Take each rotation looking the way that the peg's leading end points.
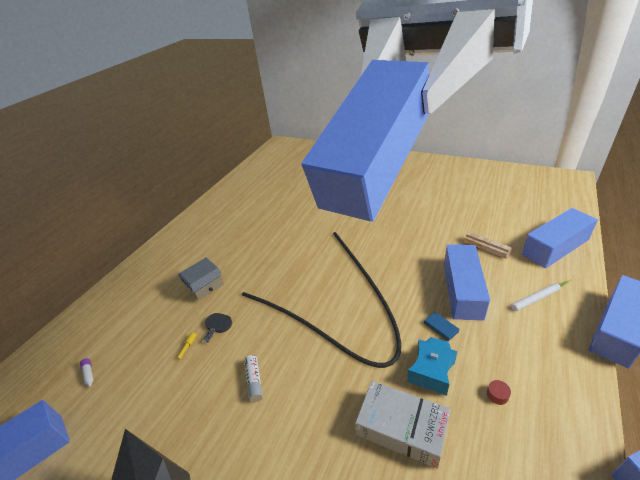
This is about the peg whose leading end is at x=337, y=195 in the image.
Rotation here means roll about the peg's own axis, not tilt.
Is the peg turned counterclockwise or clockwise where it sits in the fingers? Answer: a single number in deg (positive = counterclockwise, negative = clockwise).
4
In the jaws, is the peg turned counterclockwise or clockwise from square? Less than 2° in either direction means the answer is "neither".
Counterclockwise
